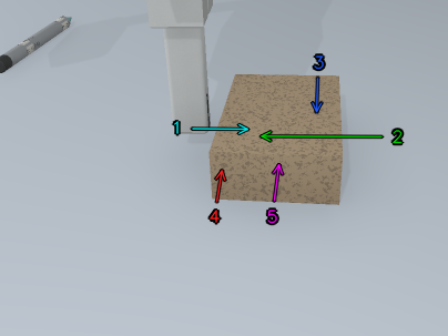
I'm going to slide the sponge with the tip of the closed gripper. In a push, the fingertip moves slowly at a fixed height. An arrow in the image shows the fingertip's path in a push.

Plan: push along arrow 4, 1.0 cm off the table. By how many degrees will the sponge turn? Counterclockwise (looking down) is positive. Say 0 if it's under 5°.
-7

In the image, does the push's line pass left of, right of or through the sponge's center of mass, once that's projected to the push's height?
Left of it

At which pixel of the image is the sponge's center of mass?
(281, 131)

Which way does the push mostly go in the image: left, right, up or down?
up

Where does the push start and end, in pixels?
From (216, 201) to (221, 170)
